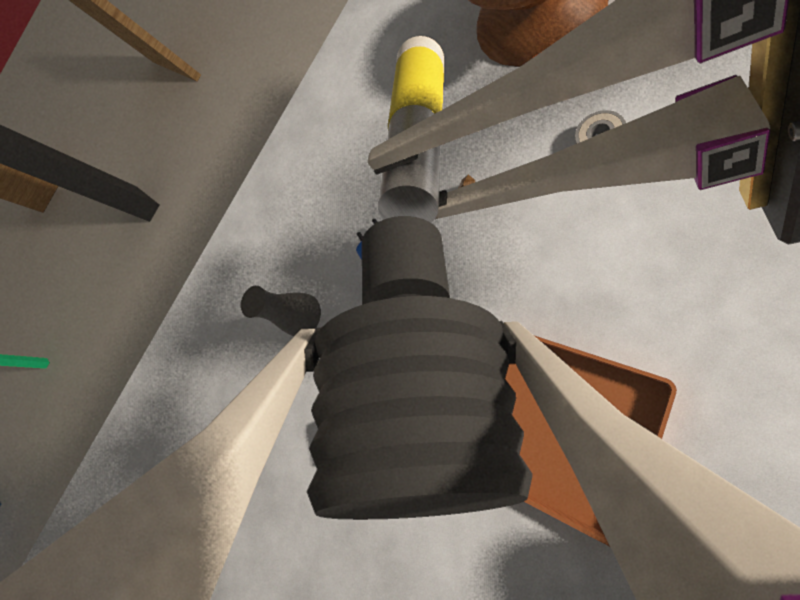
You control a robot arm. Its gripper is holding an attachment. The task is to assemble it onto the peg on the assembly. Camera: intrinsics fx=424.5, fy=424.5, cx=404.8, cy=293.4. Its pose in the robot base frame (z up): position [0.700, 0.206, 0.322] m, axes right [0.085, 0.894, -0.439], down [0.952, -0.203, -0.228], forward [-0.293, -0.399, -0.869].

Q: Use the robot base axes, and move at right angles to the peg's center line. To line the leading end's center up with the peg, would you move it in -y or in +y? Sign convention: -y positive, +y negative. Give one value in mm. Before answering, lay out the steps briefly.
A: Move right ≈ 1.1 mm, along [0.16, 0.87, -0.47]
Move away from the camera ≈ -1.7 mm, along [0.28, -0.50, -0.82]
y: 1.1 × 0.87 + -1.7 × -0.5 = 1.8 mm
Answer: -1.8
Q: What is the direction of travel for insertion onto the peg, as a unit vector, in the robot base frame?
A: [-0.94, 0.00, -0.33]
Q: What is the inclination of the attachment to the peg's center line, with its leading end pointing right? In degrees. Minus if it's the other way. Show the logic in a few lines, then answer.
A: Leading end at [401, 242]
50 mm back along its center line: [411, 378]
If it were straight, that would be at [389, 376]
The difference has a component of 22.3 px right
At about 3.49 px/mm, that's 22.3 / 3.49 = 6.4 mm
Its rear end leans asin(6.4 / 50) = 7° that way, so its leading end points left
Answer: -7
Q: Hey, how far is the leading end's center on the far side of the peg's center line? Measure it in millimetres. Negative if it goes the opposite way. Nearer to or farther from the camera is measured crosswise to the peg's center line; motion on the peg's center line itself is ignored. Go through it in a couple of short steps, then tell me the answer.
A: Leading end at [401, 242], peg at [407, 208]
Gap along the axis ≈ 15.1 mm
Pushed straight on, it lands at [404, 211]
Its miss has a component of 3.4 px away from the camera
Scale that way ≈ 1.96 px/mm
Offset = 3.4 / 1.96 = 1.7 mm
Answer: 1.7
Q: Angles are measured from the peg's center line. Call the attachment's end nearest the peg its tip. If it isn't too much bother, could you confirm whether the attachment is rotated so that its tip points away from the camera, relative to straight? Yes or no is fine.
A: No
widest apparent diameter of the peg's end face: 60 px
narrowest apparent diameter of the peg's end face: 44 px
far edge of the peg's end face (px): [406, 229]
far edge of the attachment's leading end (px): [399, 266]
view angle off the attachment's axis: 51 degrees
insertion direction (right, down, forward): [0.06, -0.82, 0.56]
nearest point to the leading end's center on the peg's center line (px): [405, 239]
